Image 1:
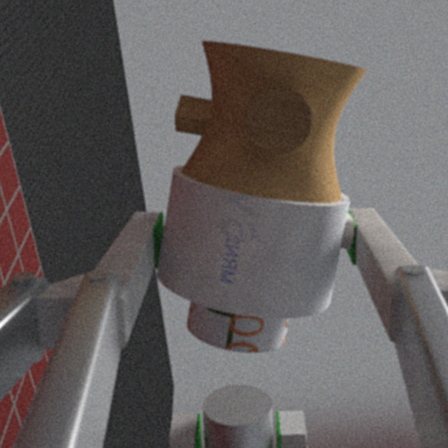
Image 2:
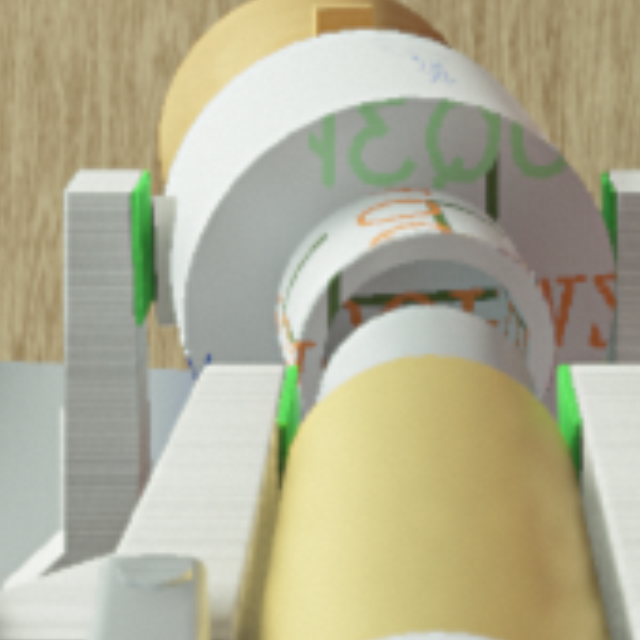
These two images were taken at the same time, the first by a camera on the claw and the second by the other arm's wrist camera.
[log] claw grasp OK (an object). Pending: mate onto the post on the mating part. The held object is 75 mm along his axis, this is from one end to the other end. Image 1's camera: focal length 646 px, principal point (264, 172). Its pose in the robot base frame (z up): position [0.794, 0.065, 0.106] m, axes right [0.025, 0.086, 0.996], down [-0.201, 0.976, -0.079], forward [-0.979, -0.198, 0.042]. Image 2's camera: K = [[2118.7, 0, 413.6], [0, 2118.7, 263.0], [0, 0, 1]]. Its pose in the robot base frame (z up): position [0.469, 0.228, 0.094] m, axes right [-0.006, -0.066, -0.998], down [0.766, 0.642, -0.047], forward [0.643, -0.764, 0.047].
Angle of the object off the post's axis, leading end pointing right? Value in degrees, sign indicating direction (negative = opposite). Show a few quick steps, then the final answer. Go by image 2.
Leading end at (427, 358)
50 mm back along its center line: (349, 200)
If it were straight, that would be at (424, 238)
The difference has a component of 73.8 px left
At about 8.15 px/mm, that's 73.8 / 8.15 = 9.1 mm
Its back end leans asin(9.1 / 50) = 10° that way, so its leading end points right
Final answer: +10

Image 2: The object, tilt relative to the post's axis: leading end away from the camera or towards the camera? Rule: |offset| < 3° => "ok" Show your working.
Leading end at (427, 358)
50 mm back along its center line: (349, 200)
If it were straight, that would be at (424, 238)
The difference has a component of 41.9 px towards the camera
At about 7.93 px/mm, that's 41.9 / 7.93 = 5.3 mm
Its back end leans asin(5.3 / 50) = 6° that way, so its leading end points away from the camera
Final answer: away

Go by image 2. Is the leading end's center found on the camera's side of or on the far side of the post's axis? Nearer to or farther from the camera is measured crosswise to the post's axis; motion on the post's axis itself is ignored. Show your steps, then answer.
Image 2: leading end at (427, 358), post at (428, 412)
Image 1: leading end at (235, 331), post at (237, 404)
Let g be the gap along the axis, d the offset away from image 2's camera, and s the offset to the right in image 2
s ≈ 0.0 mm
In image 2 it looks 5.4 mm out along the axis: 0.32 g - 0.95 d = 5.4
In image 1 it looks 18.5 mm out along the axis: 0.83 g - 0.55 d + 0.03 s = 18.5
Solving: g = 23.8 mm, d = 2.3 mm
Final answer: far side

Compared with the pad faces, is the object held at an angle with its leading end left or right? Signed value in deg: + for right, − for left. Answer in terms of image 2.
+11
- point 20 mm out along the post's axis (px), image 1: (236, 340)
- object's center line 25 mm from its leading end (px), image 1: (251, 243)
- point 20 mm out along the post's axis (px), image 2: (426, 347)
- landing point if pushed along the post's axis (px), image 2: (428, 436)
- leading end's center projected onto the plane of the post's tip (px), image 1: (237, 408)

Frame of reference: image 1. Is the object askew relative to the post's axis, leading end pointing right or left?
left
